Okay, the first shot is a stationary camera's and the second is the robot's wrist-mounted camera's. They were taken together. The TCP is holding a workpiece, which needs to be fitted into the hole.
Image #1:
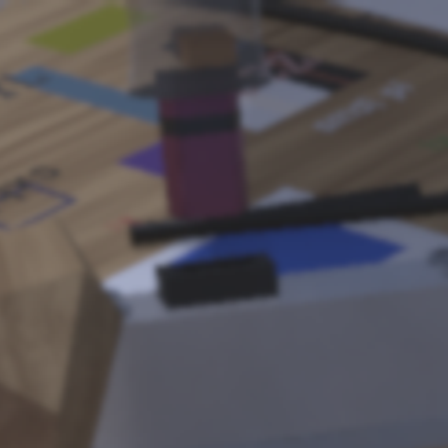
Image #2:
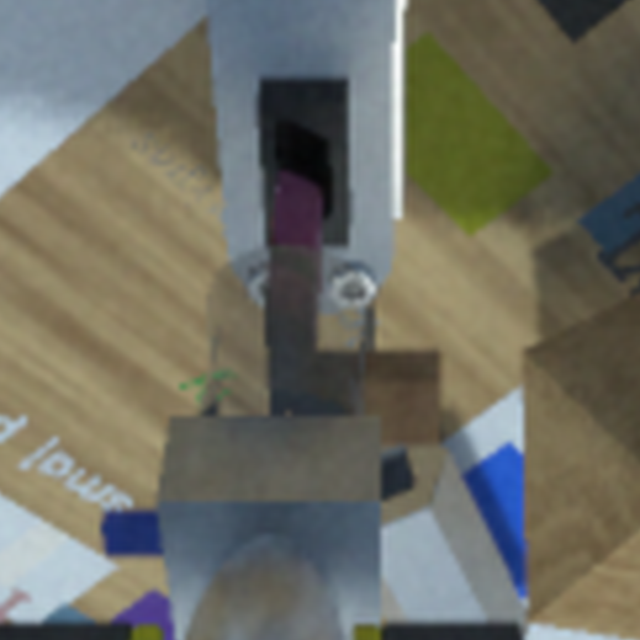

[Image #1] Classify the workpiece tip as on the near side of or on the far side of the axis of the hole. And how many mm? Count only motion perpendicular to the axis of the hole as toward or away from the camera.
0 mm
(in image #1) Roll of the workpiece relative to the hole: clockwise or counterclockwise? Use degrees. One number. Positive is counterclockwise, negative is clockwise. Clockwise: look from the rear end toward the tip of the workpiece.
0
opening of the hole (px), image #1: (215, 264)
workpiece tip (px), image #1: (210, 214)
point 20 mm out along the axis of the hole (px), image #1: (204, 143)
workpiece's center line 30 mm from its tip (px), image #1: (194, 27)
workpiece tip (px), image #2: (301, 222)
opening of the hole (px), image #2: (304, 179)
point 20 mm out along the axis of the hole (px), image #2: (296, 288)
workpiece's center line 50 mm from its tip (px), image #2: (274, 579)
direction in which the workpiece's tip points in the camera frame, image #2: [0.00, -0.64, 0.77]
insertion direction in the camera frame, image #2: [0.00, -0.64, 0.77]
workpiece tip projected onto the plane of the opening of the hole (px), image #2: (304, 179)
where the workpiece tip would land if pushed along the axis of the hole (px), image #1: (215, 264)
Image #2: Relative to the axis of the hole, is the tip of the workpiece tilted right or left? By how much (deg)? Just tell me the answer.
0°
